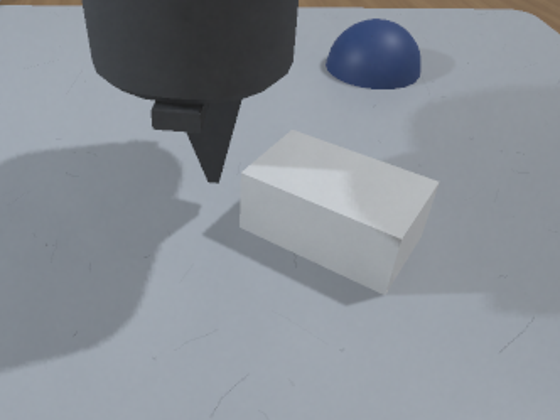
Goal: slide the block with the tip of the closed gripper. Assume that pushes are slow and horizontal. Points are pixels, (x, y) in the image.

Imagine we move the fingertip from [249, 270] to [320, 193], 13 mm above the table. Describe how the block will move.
It slides, and turns clockwise by about 35° (seen from above).
